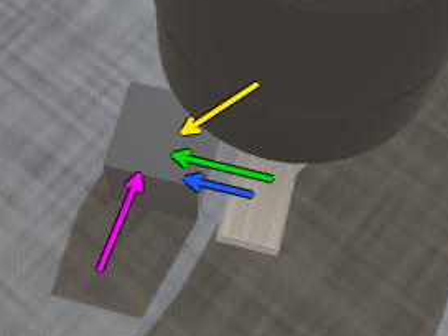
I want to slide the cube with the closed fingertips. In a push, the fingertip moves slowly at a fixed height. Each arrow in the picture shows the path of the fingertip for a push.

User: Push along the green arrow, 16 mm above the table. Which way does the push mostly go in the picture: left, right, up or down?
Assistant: left

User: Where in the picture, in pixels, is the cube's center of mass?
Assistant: (164, 152)

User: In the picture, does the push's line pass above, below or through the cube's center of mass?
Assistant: Through it

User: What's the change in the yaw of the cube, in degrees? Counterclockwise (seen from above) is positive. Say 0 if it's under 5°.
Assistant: 0
